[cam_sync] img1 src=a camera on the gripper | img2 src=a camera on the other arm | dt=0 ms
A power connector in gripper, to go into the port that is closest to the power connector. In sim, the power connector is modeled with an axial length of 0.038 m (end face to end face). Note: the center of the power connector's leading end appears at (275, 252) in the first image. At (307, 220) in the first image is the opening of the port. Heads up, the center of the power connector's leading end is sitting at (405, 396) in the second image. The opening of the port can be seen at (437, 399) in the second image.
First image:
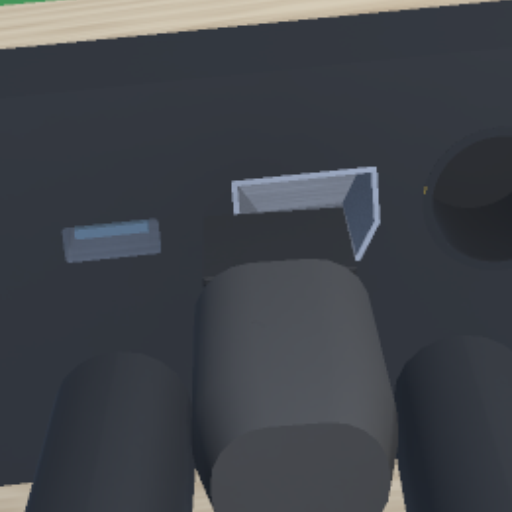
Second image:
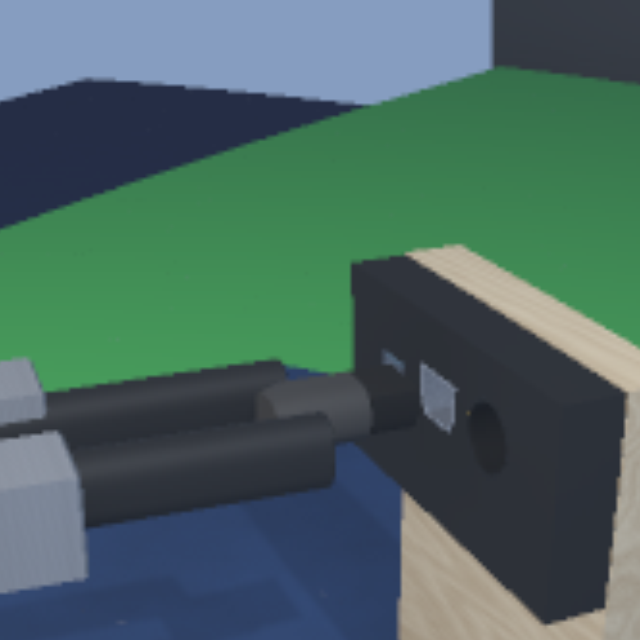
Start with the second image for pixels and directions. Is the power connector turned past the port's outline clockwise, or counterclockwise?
clockwise
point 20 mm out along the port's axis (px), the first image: (326, 313)
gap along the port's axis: 6.7 mm
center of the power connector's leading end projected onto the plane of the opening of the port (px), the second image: (428, 392)
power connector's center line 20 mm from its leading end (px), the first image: (286, 355)
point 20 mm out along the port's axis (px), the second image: (367, 412)
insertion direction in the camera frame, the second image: [0.94, -0.20, 0.29]
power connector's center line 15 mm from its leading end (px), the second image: (352, 405)
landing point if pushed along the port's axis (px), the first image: (271, 224)

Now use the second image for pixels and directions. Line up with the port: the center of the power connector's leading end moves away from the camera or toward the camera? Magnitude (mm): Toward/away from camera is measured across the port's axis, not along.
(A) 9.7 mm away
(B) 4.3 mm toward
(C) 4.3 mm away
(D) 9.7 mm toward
B

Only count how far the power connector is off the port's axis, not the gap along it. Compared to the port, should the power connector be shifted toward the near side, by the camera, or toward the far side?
Toward the near side, 4.3 mm.

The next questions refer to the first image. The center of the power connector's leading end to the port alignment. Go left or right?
right

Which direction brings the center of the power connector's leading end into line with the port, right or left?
right
